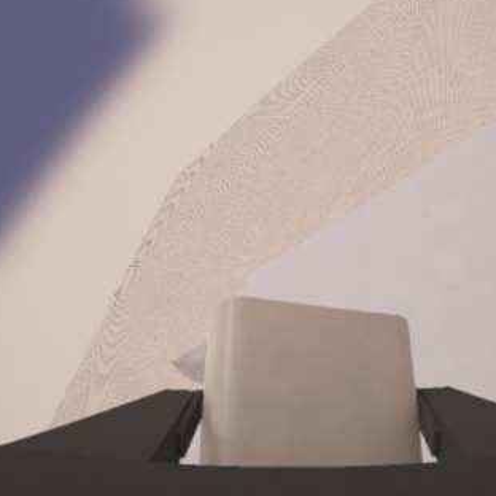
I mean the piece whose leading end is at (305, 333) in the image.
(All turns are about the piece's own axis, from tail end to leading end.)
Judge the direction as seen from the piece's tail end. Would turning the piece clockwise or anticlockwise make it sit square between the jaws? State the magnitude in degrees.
anticlockwise, 16.4 degrees
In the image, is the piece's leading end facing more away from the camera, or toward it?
away
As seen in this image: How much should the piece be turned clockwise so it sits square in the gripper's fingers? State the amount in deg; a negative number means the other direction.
-16.4
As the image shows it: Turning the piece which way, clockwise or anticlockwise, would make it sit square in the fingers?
anticlockwise
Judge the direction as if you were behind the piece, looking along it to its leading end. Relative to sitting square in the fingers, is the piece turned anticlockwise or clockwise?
clockwise
